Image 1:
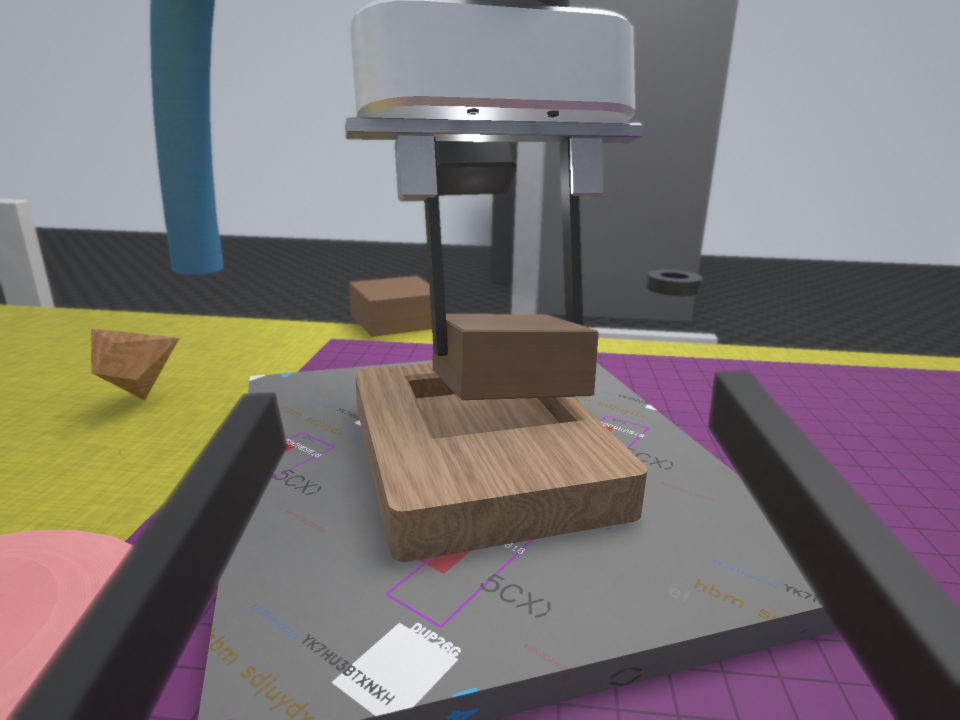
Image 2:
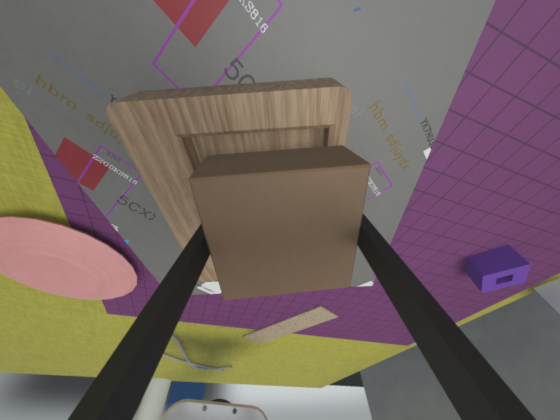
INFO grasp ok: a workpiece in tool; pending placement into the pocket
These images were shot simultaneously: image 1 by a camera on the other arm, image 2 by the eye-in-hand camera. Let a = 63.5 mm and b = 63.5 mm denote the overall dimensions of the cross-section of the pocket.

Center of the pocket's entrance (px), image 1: (487, 396)
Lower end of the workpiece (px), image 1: (507, 383)
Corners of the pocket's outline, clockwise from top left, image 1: (407, 376), (528, 365), (579, 418), (435, 436)
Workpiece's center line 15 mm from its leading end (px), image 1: (509, 350)
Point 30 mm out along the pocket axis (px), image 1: (489, 334)
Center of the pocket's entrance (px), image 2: (262, 195)
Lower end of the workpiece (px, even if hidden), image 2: (279, 208)
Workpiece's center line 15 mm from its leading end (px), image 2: (282, 224)
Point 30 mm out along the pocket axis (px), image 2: (259, 238)
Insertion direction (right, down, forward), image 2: [-0.02, -0.65, 0.76]
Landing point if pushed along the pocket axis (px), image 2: (279, 199)
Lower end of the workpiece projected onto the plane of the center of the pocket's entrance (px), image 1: (507, 397)
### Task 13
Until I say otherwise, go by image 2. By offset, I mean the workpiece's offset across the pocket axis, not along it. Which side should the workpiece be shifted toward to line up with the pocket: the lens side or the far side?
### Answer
the lens side
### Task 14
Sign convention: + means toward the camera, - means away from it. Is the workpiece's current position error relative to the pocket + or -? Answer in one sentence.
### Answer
The error is -.
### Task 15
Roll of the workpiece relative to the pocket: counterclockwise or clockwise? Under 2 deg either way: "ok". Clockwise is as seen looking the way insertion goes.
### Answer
ok
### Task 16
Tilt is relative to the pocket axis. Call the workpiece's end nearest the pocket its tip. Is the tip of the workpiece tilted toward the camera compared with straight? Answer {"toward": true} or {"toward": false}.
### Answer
{"toward": false}
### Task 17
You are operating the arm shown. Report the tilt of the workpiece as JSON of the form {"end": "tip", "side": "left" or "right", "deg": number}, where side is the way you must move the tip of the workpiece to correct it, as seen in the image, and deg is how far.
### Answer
{"end": "tip", "side": "right", "deg": 3}
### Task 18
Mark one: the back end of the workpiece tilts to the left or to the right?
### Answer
right
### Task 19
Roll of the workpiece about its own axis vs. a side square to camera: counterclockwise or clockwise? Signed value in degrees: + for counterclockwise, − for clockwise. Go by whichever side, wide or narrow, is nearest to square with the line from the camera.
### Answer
-5
